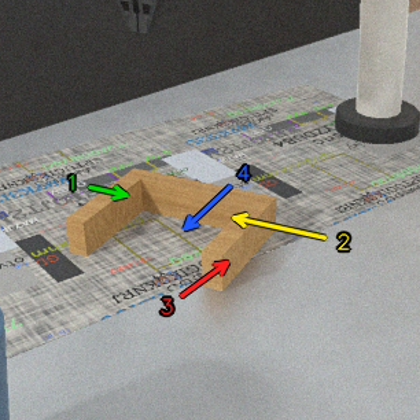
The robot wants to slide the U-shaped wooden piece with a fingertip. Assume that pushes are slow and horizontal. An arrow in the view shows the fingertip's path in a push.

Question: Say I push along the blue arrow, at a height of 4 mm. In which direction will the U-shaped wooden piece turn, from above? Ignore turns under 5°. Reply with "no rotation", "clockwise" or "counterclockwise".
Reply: no rotation
